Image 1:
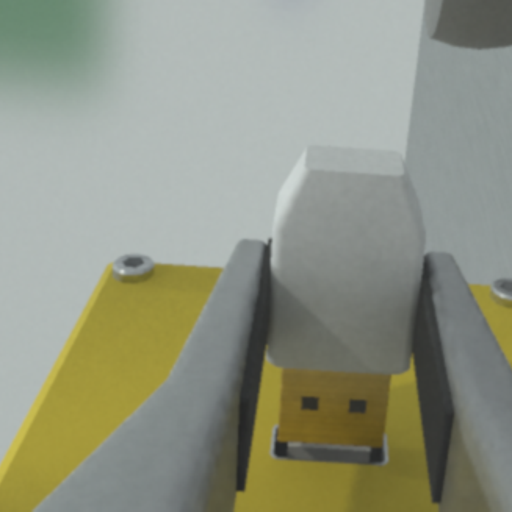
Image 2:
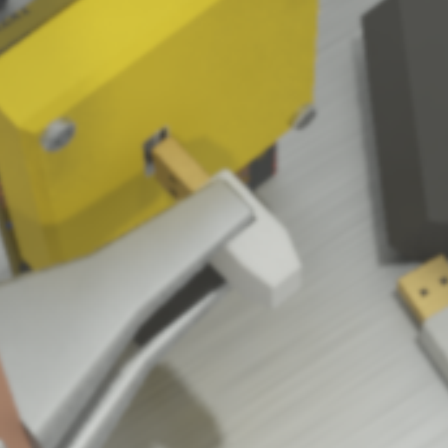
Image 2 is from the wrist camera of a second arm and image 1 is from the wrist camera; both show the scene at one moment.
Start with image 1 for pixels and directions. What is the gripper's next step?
It's lined up and straight, so push it straight in.
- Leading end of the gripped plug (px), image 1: (330, 432)
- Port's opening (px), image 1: (329, 444)
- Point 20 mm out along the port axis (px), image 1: (342, 295)
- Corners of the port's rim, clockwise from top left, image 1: (276, 425), (383, 432), (385, 463), (272, 457)
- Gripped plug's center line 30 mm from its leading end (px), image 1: (351, 196)
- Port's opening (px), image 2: (156, 151)
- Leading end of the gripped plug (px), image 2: (162, 157)
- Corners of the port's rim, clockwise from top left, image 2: (143, 143), (166, 126), (169, 159), (147, 176)
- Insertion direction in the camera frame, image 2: [-0.65, -0.68, 0.34]
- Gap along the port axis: 1.6 mm
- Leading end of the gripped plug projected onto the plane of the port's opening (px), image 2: (156, 151)
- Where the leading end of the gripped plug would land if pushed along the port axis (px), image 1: (329, 443)
